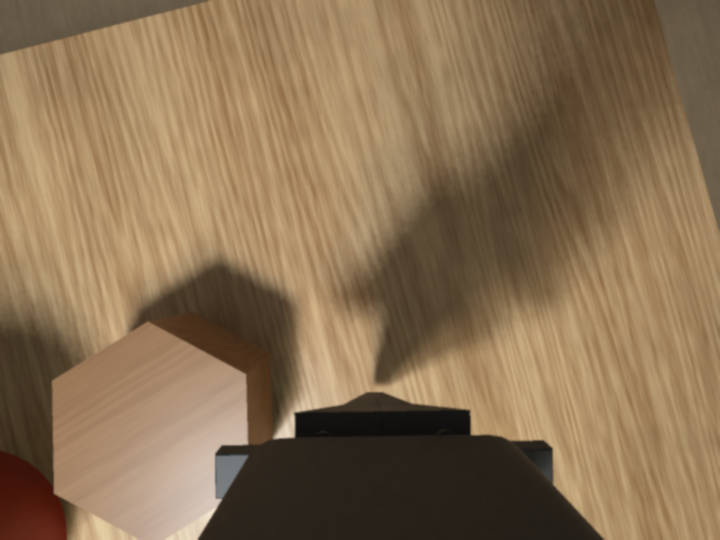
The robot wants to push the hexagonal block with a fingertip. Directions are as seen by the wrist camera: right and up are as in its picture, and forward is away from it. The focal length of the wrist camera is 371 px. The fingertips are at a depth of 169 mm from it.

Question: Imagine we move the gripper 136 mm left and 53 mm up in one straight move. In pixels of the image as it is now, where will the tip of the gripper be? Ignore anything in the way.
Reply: (76, 279)

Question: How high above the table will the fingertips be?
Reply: 7 mm

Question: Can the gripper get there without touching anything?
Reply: No.

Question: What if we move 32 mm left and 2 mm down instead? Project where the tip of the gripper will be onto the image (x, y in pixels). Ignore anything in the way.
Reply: (304, 400)
